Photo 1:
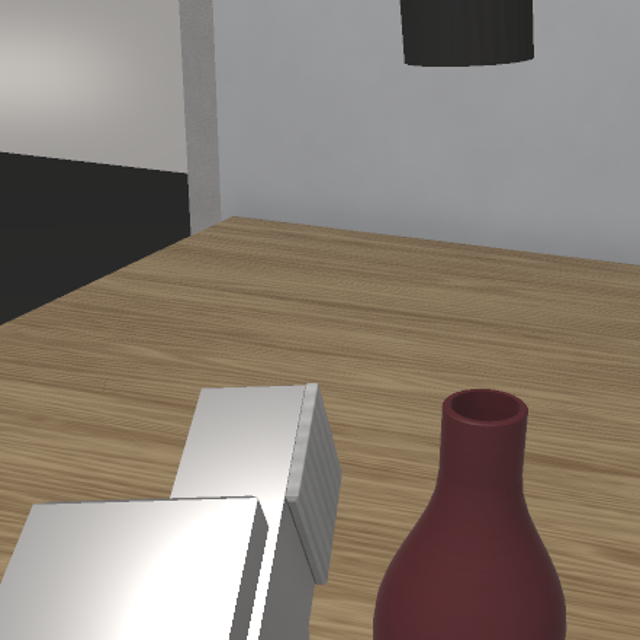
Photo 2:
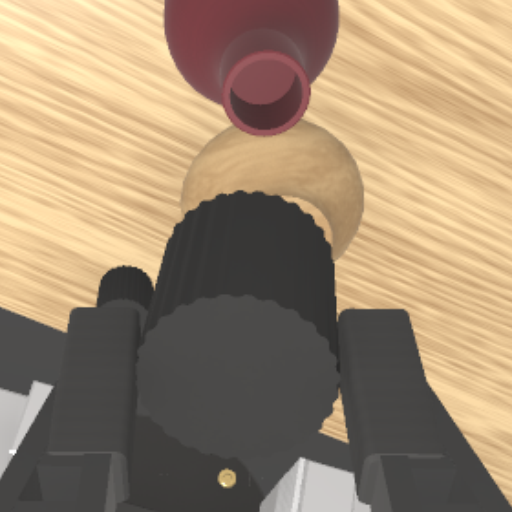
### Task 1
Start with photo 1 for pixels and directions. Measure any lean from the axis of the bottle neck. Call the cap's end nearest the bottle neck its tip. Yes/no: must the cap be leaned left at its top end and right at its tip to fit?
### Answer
no
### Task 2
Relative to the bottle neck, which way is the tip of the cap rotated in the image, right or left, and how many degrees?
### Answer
Right, 6 degrees
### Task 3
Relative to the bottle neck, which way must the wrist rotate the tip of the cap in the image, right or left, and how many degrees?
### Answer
Left, 6 degrees
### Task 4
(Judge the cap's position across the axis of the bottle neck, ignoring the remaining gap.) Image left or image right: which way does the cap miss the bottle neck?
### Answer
Image left
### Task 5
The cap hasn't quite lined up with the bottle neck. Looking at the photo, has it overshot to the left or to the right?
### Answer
It has overshot to the left.
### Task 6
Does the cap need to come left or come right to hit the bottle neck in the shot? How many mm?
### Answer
Right, 7.2 mm
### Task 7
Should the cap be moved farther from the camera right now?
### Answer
Yes
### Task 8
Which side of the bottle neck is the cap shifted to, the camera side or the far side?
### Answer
The camera side, 1.4 mm.
